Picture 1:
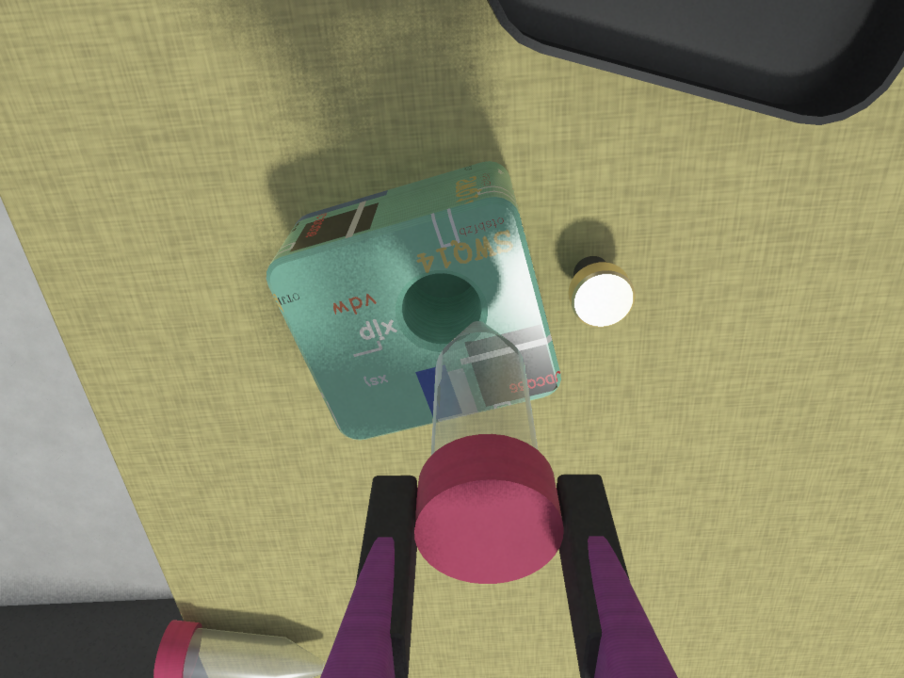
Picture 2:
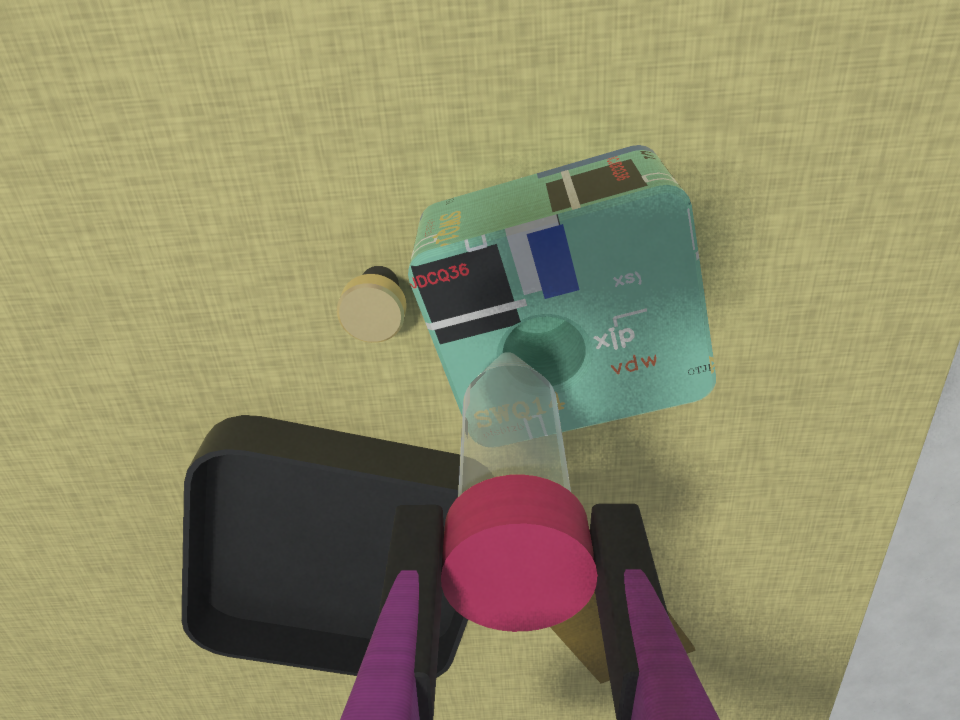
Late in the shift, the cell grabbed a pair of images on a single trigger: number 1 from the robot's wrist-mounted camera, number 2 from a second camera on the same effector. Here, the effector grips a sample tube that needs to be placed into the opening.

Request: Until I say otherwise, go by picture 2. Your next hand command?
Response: Shift the sample tube 11.3 mm right and 3.8 mm away from the camera. Then slide it straight in.
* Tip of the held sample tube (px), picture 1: (478, 329)
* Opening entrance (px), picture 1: (441, 312)
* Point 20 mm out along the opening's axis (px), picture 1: (440, 344)
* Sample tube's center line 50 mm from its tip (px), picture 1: (483, 431)
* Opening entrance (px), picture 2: (544, 356)
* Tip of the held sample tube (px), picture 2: (507, 361)
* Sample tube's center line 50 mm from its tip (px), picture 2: (513, 470)
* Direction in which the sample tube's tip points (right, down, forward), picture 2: [0.01, -0.51, 0.86]
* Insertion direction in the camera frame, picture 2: [0.01, -0.53, 0.85]
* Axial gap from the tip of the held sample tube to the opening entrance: 6.9 mm
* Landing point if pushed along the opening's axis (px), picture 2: (507, 349)
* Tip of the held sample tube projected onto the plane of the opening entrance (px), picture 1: (477, 319)
